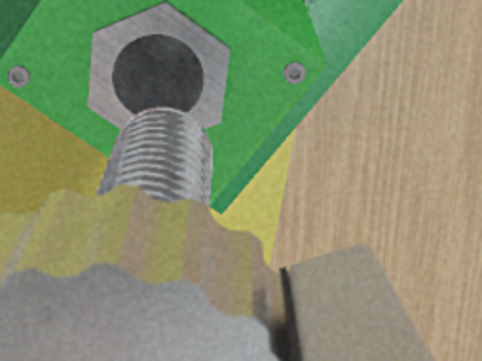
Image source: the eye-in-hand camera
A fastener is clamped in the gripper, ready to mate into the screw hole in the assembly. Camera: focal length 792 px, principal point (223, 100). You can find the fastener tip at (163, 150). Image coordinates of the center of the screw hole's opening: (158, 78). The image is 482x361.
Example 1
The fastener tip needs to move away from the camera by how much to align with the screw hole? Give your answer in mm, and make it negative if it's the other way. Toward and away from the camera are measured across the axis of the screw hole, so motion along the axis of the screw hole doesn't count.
-7.2

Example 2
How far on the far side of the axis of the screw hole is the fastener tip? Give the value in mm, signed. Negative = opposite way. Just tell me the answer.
7.2

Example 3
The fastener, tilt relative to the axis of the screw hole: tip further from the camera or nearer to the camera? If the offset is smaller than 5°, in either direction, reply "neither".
neither

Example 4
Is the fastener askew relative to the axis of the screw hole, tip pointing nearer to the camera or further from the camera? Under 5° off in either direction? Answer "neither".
neither

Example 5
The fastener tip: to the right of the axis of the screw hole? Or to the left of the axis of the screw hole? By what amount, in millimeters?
4.8 mm right

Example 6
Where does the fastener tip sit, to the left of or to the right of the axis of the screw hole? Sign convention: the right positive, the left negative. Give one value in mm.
4.8

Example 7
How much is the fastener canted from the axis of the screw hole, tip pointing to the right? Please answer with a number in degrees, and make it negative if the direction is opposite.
0.0
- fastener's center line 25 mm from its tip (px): (151, 210)
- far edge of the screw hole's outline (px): (148, 120)
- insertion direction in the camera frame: [0.01, -0.35, 0.94]
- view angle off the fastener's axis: 24.7°
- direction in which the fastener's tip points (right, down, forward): [0.01, -0.35, 0.94]
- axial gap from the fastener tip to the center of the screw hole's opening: 21.0 mm
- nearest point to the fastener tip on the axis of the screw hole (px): (148, 112)
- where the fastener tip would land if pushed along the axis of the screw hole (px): (171, 113)
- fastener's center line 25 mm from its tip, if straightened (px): (151, 210)
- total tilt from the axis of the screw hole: 0.3°
